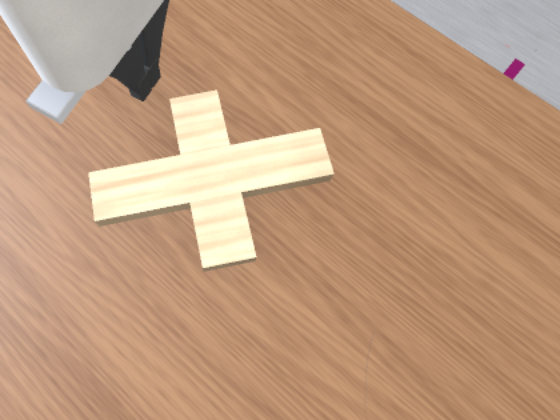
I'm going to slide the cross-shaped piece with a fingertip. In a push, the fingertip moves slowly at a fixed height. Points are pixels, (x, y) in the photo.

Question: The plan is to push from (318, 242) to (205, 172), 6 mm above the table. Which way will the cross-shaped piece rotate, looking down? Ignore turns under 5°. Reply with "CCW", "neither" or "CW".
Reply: neither
